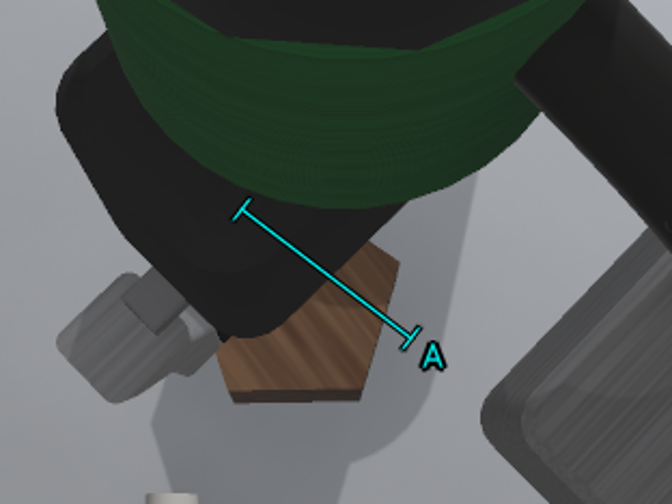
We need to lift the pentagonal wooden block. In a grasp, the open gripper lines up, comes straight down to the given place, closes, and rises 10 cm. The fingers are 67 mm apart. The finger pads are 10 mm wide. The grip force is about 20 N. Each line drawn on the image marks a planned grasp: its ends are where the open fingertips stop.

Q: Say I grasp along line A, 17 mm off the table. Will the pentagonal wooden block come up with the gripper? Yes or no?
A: Yes
